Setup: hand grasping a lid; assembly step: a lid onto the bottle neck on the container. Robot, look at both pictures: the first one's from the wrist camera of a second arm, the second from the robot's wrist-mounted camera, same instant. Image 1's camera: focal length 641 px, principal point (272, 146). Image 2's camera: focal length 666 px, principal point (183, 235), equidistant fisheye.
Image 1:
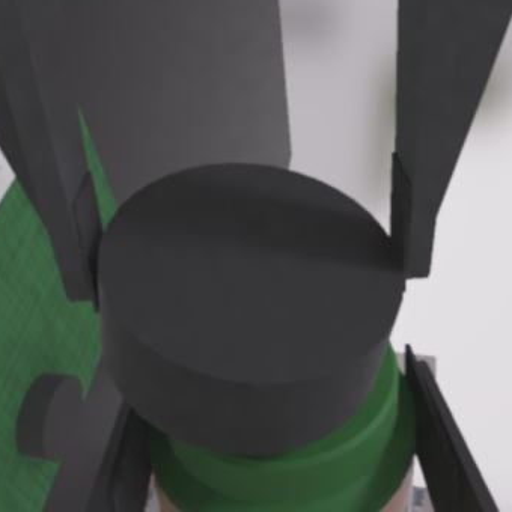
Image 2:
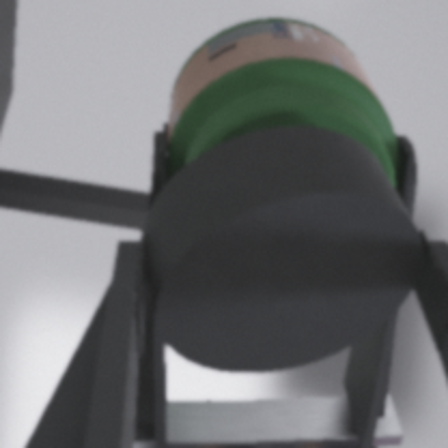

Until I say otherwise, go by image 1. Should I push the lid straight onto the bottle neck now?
Not yet. Tilt the lid's tail end 10° left and 8° away from the camera, pivoting on its leading end. Move the lid 6.5 mm right. Then slide it straight on.
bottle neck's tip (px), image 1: (277, 359)
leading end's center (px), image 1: (243, 322)
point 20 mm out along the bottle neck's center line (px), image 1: (272, 286)
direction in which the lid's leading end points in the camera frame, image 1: [-0.13, 0.82, 0.56]
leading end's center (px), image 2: (269, 228)
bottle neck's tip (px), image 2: (291, 201)
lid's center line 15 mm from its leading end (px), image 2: (287, 277)
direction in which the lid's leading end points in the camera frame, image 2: [-0.17, -0.71, 0.69]
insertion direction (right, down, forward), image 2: [0.00, -0.62, 0.78]
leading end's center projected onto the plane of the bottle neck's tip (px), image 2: (264, 200)
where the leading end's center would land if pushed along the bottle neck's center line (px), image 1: (247, 360)
